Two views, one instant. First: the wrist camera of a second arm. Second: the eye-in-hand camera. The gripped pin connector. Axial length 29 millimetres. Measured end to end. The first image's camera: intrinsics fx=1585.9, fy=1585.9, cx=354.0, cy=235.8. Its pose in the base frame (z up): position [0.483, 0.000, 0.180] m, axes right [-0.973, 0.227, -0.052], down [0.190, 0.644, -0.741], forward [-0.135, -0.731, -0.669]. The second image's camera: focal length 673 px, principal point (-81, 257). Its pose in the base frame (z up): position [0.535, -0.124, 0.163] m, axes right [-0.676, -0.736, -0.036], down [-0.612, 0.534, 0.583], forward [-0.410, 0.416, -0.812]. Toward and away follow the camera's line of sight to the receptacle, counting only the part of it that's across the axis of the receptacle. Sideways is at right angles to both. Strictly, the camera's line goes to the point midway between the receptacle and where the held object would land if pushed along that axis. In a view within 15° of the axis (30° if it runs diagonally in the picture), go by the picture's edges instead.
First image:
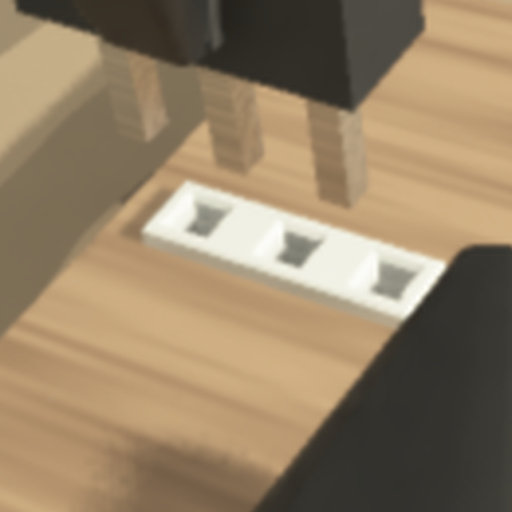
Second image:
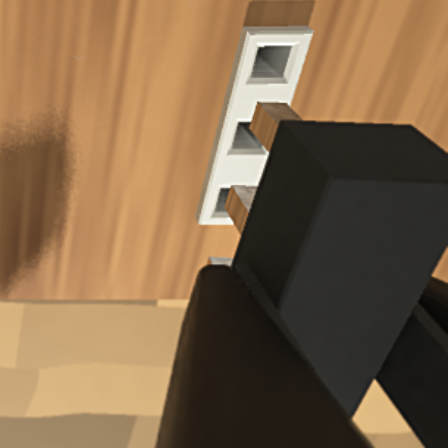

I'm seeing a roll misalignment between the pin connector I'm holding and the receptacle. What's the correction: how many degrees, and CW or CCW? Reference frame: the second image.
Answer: 2° CCW

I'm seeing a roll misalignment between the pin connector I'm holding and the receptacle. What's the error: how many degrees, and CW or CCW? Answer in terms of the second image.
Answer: 2° CW

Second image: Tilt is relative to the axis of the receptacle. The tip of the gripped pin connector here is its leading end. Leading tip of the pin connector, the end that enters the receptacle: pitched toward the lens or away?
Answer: Away

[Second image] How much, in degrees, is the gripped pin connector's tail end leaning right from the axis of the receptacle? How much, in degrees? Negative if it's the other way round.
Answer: -1

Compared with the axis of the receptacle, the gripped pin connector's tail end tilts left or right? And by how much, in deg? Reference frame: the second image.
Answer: left, 1°
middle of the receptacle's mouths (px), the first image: (290, 244)
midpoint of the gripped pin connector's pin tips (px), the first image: (240, 160)
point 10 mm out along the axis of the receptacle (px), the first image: (282, 174)
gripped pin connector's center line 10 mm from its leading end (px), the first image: (226, 81)
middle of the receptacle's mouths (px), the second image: (251, 137)
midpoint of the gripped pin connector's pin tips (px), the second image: (241, 196)
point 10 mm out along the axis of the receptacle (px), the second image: (276, 166)
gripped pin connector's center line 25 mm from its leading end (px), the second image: (314, 311)
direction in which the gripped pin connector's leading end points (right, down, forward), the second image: [0.07, -0.57, 0.82]
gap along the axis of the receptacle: 1.80 cm
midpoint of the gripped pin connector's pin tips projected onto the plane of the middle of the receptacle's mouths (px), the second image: (201, 139)
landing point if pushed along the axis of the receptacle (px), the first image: (257, 289)

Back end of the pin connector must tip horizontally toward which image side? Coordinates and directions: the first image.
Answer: Right

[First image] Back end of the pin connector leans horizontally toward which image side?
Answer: Left
